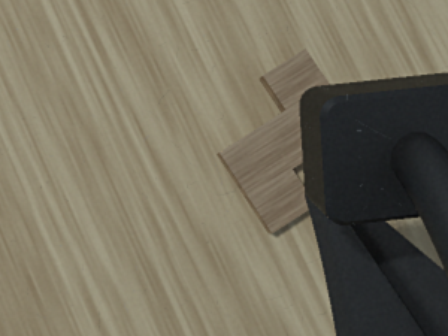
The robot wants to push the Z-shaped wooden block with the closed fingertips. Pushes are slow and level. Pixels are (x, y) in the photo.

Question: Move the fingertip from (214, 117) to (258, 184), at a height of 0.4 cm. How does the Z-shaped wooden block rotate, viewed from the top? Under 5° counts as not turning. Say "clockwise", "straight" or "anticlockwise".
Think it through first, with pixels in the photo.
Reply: In the photo, it goes mostly down.
The center of mass is at (286, 140).
The push's line passes left of the center of mass.
Pushing down, left of the center of mass, turns it counterclockwise.
Answer: anticlockwise
